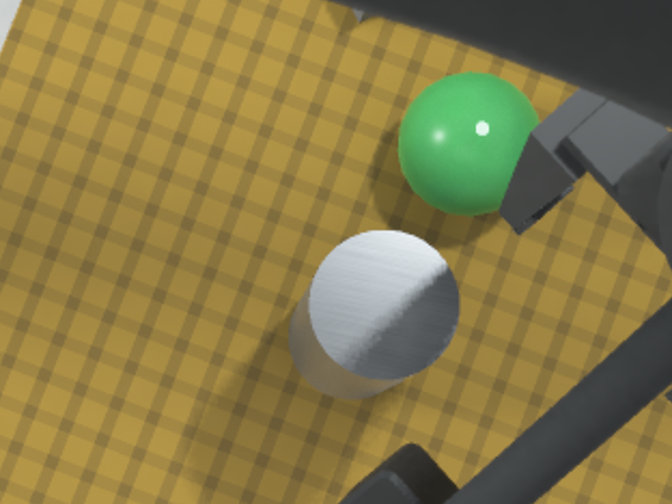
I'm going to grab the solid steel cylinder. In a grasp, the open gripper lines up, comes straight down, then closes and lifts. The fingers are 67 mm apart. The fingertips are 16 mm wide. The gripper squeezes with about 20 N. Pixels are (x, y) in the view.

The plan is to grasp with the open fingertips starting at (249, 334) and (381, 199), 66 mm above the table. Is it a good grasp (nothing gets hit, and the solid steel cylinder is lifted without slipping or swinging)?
No
